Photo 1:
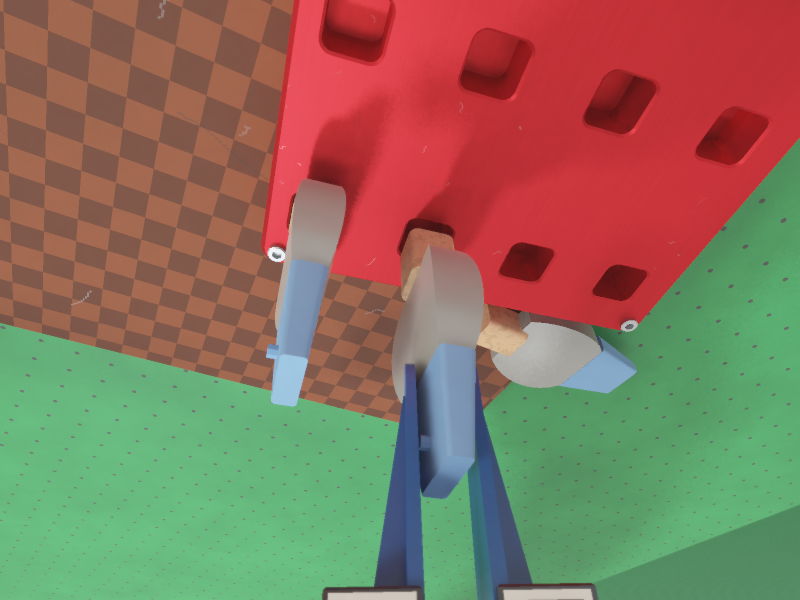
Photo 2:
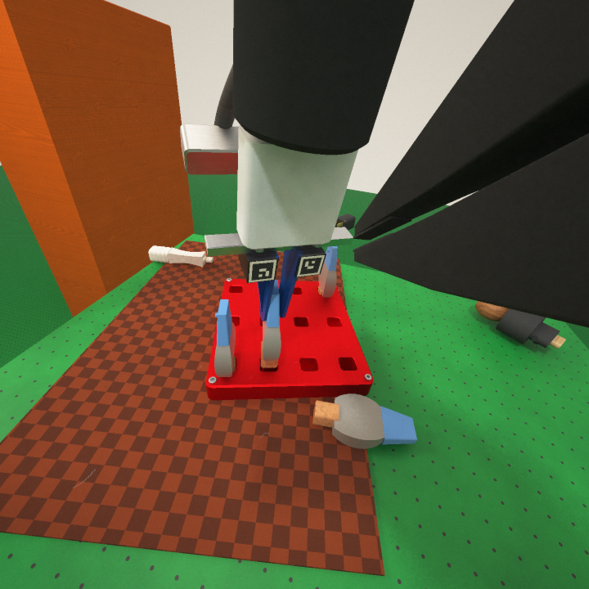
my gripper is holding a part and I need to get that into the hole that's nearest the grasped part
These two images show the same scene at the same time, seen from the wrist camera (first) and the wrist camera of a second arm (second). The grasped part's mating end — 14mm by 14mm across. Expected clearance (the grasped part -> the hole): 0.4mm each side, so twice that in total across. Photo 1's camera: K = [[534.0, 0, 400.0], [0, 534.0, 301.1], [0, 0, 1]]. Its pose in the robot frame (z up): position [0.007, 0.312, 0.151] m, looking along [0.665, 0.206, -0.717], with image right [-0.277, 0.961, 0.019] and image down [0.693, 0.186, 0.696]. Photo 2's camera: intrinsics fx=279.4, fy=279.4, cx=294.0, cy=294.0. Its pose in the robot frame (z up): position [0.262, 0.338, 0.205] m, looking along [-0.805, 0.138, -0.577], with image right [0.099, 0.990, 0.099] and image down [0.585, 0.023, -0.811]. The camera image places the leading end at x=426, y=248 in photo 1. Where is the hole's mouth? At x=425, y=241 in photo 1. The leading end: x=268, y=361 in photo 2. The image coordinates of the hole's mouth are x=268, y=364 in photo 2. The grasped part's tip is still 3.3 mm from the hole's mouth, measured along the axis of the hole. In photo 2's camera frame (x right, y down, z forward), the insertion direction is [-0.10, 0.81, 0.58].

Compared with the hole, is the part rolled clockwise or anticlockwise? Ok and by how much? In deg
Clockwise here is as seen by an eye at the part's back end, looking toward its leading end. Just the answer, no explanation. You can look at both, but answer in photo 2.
0°

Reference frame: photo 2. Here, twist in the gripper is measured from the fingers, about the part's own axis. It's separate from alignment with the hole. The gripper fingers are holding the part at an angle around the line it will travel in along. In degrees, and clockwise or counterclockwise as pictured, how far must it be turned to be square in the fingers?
15 degrees, counterclockwise

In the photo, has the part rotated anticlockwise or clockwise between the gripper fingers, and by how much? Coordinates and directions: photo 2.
It has rotated 15° clockwise between the fingers.
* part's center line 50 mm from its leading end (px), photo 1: x=438, y=377
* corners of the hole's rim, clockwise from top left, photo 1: x=410, y=218, x=455, y=228, x=440, y=264, x=396, y=254
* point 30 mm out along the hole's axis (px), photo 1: x=431, y=309
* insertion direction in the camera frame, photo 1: [-0.02, -0.70, 0.72]
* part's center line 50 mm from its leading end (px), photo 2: x=272, y=316
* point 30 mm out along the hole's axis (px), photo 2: x=270, y=338
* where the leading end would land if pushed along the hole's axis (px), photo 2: x=268, y=364
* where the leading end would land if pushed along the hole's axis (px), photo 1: x=425, y=241

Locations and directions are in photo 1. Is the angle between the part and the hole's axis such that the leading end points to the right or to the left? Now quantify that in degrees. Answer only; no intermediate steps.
0°
